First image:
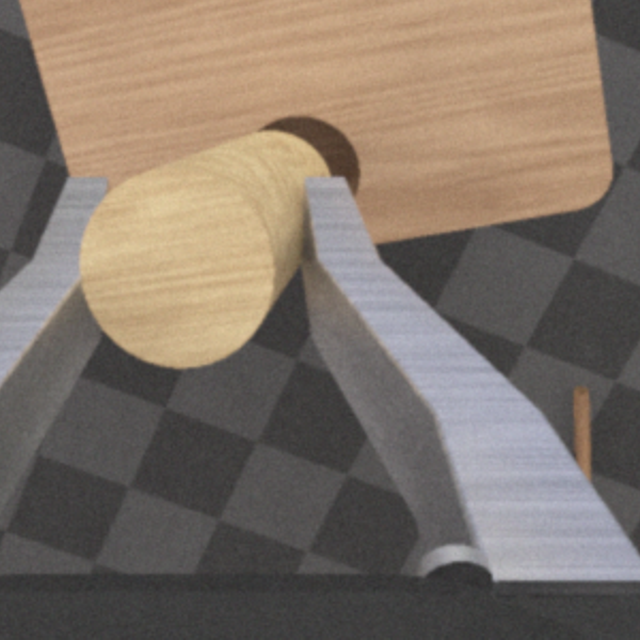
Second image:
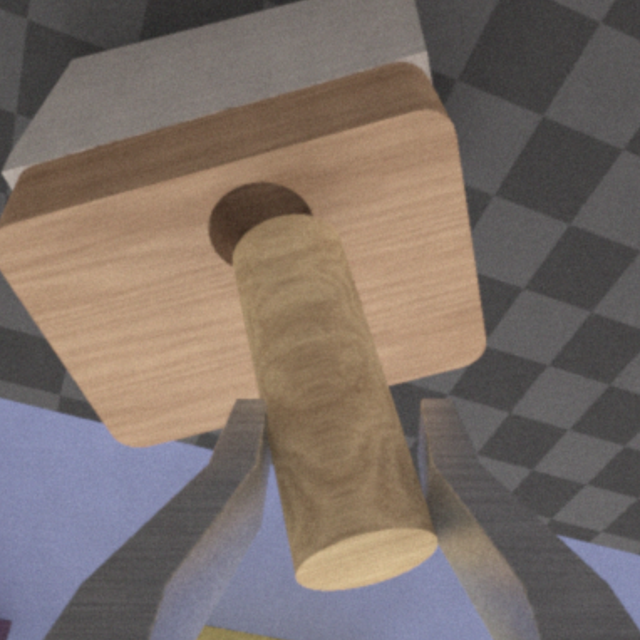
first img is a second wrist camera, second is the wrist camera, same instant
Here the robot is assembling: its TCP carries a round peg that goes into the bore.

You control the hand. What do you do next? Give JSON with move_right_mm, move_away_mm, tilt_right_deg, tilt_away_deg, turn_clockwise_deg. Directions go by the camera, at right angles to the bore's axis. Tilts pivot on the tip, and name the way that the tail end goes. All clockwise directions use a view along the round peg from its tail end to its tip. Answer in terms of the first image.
{"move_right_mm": 4.9, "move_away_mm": -0.6, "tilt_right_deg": 8, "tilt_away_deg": 12, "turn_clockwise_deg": 0}
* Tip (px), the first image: [270, 193]
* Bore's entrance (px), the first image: [299, 173]
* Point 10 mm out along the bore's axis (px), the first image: [298, 191]
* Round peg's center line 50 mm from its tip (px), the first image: [208, 242]
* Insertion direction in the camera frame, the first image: [0.12, -0.28, 0.95]
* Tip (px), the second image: [288, 256]
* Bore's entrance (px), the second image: [262, 230]
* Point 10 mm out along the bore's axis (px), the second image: [263, 255]
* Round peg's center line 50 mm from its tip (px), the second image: [343, 467]
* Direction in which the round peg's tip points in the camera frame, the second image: [-0.23, -0.79, 0.56]
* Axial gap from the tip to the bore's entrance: 11.0 mm
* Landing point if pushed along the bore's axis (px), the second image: [285, 228]
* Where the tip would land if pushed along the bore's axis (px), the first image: [273, 173]
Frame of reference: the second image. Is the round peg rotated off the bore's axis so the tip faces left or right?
Left
